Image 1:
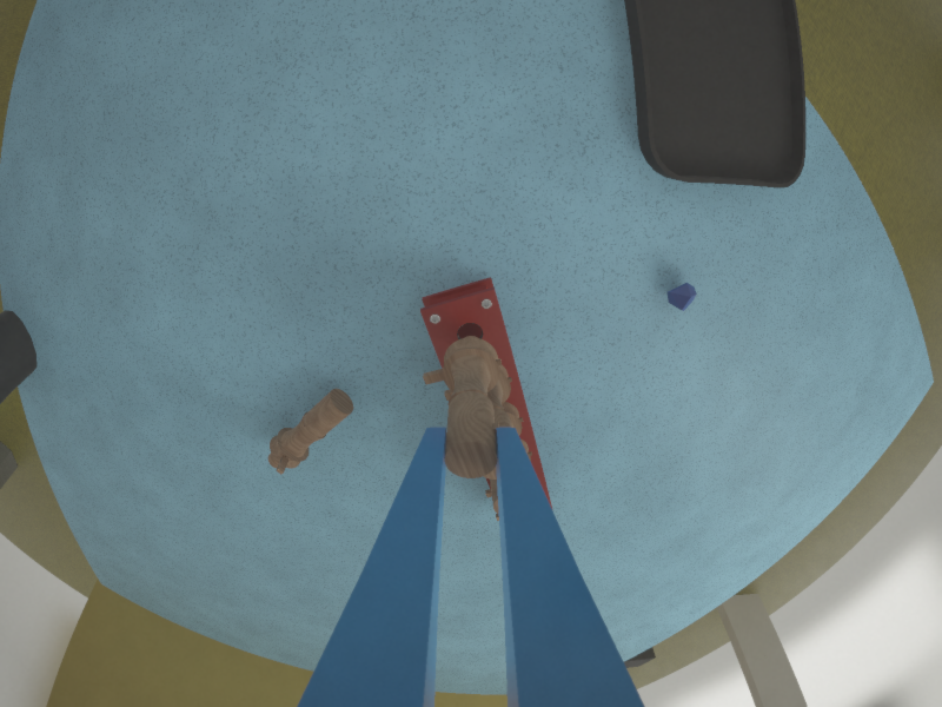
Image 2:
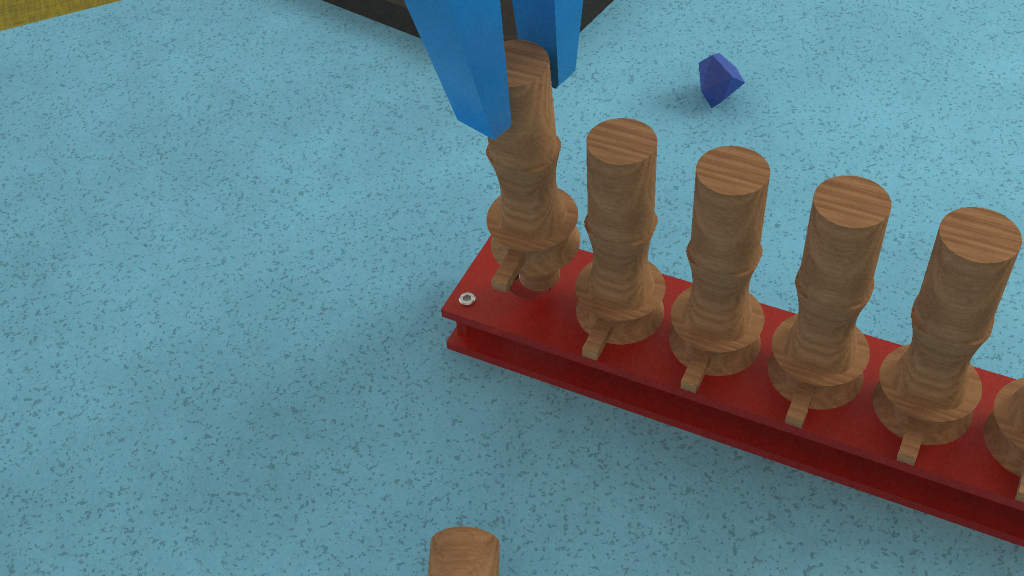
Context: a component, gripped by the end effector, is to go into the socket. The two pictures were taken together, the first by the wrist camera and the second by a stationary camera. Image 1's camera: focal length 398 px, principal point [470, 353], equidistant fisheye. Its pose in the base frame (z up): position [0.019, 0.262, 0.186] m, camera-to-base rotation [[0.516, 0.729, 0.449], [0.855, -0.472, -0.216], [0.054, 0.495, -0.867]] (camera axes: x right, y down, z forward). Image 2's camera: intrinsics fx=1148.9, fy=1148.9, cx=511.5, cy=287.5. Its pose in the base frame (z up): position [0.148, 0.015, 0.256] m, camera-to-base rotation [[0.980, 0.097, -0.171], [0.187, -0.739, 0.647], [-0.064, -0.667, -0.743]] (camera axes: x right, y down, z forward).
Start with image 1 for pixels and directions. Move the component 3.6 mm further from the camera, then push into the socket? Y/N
No. That move goes the wrong way. Tilt the component's tail end 3.1° to the right, pivoting on its leading end. Shift the component 3.6 mm nearer to the camera. Then slide it straight in.
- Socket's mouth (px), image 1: [470, 334]
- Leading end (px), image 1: [470, 346]
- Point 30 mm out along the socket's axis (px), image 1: [473, 367]
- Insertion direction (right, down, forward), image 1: [-0.05, -0.50, 0.87]
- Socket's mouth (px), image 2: [530, 282]
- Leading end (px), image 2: [539, 275]
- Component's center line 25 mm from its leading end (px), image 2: [531, 213]
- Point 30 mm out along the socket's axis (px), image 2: [524, 205]
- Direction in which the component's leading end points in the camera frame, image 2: [0.10, 0.63, 0.77]
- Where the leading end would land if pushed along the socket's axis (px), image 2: [540, 288]
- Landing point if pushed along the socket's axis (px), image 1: [470, 341]
